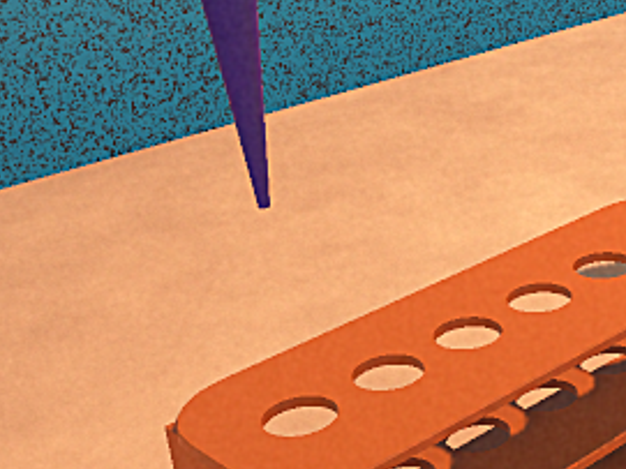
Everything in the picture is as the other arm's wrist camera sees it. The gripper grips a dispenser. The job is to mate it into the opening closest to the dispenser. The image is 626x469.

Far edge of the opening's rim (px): (296,397)
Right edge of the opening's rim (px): (338,408)
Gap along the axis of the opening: 38.3 mm
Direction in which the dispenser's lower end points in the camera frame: [0.07, 0.91, 0.40]
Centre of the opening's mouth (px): (299,415)
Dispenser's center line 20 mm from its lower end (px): (243,84)
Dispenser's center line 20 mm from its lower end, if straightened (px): (244,84)
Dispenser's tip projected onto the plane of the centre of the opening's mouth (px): (298,415)
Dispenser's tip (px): (264,206)
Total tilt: 0 degrees
